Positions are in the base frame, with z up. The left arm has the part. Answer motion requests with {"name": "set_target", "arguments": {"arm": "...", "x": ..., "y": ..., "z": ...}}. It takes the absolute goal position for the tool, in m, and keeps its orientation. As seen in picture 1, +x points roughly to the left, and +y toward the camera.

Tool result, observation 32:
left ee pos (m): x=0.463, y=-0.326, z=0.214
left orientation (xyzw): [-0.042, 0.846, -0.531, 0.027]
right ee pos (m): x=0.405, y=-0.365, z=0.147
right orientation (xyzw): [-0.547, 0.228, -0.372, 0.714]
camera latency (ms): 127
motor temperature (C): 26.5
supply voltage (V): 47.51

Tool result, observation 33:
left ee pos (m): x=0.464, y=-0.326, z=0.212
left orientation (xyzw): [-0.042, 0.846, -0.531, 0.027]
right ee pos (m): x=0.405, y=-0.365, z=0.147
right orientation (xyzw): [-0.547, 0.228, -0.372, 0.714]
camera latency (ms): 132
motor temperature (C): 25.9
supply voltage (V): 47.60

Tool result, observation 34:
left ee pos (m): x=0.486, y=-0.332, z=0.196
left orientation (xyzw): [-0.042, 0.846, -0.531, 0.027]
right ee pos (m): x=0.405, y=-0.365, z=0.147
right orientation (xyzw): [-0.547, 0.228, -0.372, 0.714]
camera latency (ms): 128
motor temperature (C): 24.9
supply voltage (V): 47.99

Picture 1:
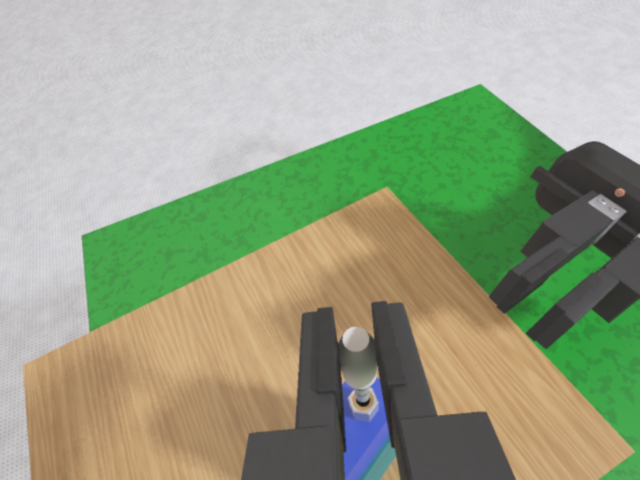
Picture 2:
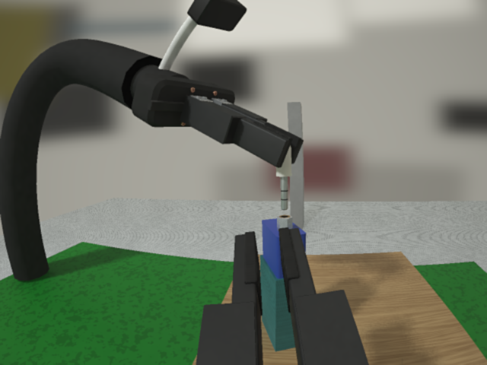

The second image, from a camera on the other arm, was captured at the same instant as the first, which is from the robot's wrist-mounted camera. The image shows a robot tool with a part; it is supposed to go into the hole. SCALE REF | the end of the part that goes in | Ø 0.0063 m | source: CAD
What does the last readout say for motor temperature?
24.9 C
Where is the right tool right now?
x=0.405, y=-0.365, z=0.147
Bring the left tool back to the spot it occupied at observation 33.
{"name": "set_target", "arguments": {"arm": "left", "x": 0.464, "y": -0.326, "z": 0.212}}
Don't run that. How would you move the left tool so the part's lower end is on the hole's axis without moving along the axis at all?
{"name": "set_target", "arguments": {"arm": "left", "x": 0.486, "y": -0.332, "z": 0.196}}
